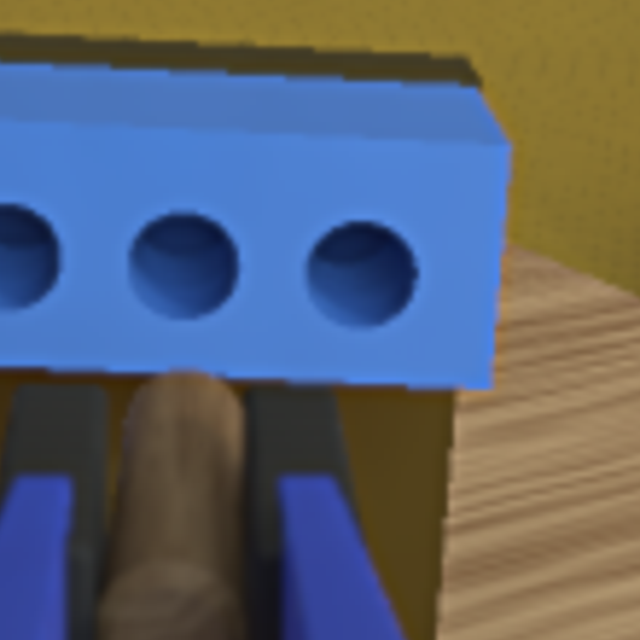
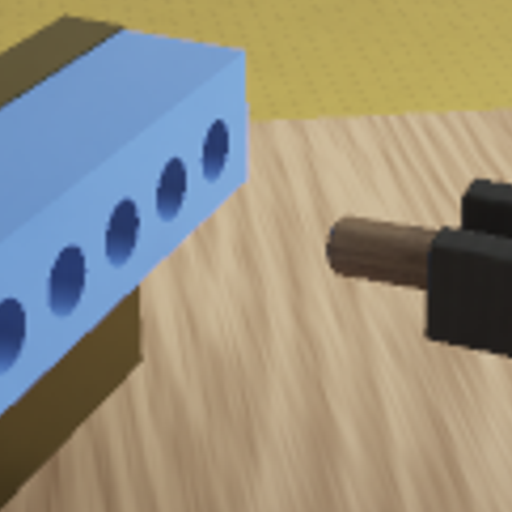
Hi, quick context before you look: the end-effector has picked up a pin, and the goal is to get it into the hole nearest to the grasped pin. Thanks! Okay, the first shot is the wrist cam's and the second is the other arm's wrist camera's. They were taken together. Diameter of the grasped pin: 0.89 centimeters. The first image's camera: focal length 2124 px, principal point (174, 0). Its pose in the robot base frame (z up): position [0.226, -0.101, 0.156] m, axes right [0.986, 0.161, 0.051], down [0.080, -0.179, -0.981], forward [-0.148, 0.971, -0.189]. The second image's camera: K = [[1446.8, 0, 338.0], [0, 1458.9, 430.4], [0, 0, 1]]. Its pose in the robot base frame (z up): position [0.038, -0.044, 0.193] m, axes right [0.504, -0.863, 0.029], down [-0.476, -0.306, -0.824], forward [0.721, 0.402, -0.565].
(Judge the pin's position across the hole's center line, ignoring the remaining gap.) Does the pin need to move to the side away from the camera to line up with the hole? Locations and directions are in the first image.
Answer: No
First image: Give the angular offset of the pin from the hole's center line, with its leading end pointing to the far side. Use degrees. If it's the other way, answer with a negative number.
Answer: 3
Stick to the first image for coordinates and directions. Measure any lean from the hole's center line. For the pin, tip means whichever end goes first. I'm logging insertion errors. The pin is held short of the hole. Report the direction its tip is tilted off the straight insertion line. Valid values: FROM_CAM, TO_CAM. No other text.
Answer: FROM_CAM
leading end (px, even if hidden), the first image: (185, 420)
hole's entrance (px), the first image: (183, 266)
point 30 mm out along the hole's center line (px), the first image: (185, 392)
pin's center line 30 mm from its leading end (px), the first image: (173, 579)
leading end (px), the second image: (335, 244)
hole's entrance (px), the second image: (171, 189)
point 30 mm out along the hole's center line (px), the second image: (356, 227)
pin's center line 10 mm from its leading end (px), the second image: (398, 254)
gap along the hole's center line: 26.7 mm
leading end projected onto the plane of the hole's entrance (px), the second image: (173, 210)
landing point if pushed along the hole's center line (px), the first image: (183, 304)
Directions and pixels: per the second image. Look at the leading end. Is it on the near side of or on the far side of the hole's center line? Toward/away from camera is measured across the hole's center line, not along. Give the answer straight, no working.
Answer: far side
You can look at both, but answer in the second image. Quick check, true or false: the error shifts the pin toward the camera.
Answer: False
